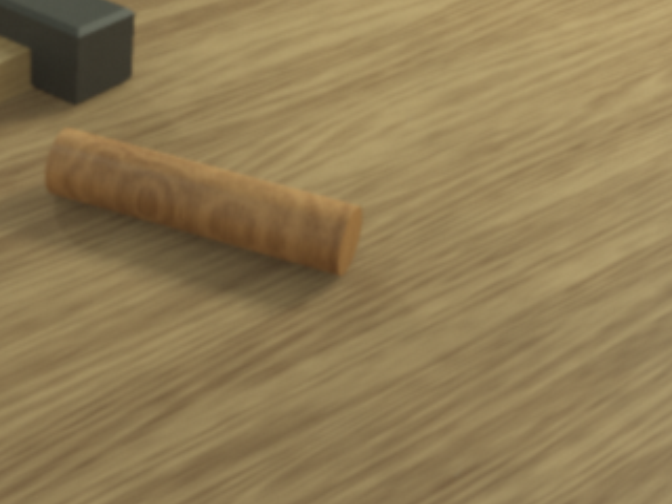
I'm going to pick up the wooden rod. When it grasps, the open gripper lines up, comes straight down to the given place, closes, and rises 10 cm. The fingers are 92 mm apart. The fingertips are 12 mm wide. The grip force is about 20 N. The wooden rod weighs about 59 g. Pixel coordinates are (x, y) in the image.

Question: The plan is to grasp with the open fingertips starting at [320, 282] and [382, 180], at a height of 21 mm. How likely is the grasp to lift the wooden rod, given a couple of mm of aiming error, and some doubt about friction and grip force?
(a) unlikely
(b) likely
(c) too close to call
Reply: c
